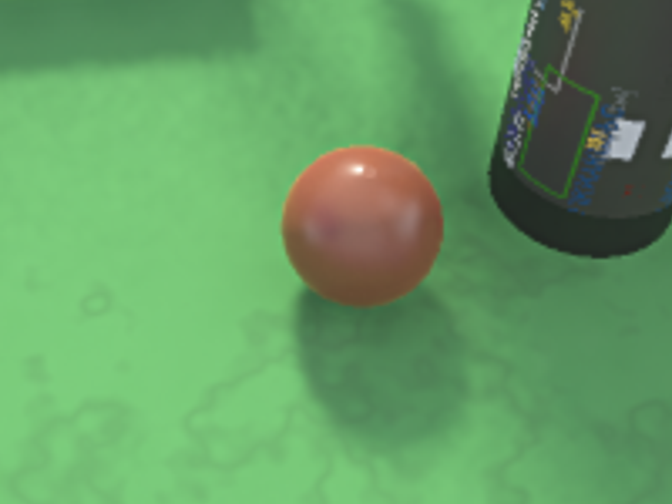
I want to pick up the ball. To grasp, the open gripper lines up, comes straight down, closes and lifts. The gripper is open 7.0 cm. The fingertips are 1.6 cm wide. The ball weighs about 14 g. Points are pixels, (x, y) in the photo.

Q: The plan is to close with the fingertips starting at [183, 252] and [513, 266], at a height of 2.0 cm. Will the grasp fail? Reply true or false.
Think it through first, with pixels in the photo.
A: Way in: clear.
The fingers overlap it by 1.5 cm from their tips.
Width at the pads: 3.3 cm
Once gripped, the pads press on it about 15° from head-on.
Weight: about 14 g
Center of mass: [361, 226], 1.0 cm horizontally from the middle of where it's gripped
The pads can hold that.
Answer: false
